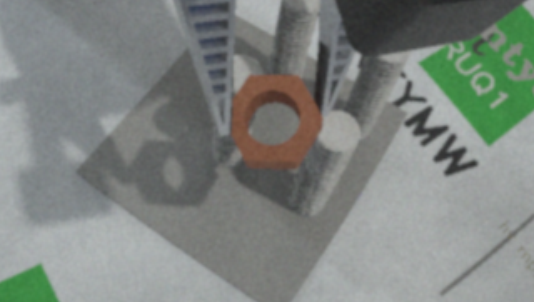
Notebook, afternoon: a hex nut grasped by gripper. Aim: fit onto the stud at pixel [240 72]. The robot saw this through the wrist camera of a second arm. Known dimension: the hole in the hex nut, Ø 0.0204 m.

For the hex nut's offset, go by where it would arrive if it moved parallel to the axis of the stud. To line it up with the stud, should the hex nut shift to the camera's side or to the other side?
the other side
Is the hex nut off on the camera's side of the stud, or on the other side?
the camera's side
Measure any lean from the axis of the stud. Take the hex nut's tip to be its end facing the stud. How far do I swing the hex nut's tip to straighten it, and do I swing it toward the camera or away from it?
16°, toward the camera
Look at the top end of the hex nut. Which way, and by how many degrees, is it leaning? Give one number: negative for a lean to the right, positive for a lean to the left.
+7°
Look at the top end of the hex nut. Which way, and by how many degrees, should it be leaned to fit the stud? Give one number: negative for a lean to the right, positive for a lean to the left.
-7°
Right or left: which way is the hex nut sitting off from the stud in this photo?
right
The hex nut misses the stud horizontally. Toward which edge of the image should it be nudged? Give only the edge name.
left
